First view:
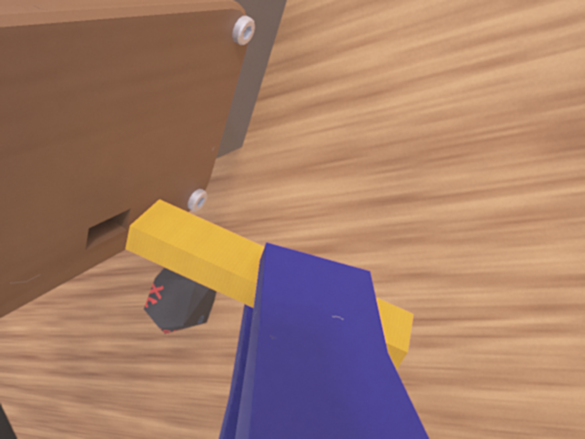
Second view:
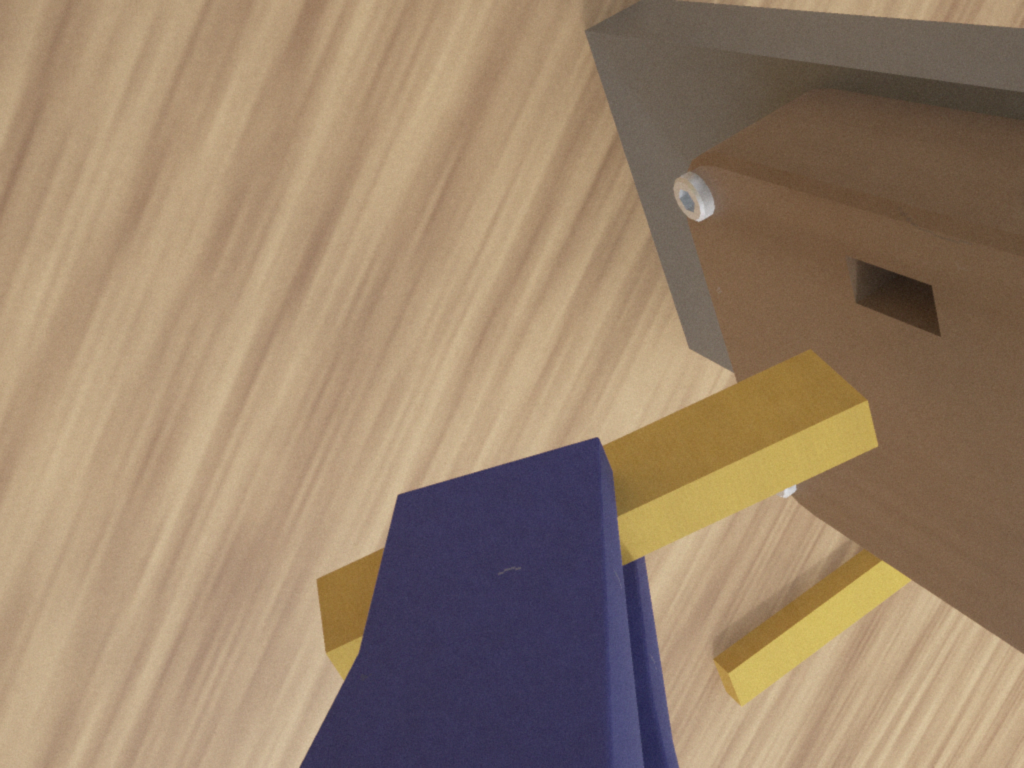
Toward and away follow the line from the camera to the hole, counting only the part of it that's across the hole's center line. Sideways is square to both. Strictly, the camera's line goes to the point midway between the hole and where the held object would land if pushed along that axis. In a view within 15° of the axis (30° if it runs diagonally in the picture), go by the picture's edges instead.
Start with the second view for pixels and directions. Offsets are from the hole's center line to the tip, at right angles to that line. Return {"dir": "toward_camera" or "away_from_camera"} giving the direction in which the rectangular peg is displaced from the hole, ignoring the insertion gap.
{"dir": "away_from_camera"}

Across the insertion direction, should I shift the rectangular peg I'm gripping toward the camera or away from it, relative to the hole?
I should shift it toward the camera.

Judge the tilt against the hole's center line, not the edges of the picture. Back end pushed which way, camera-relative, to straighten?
Toward the camera.

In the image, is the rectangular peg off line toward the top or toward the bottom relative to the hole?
Toward the bottom

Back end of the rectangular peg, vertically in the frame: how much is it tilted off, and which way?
8°, up

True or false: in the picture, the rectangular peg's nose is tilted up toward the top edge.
False
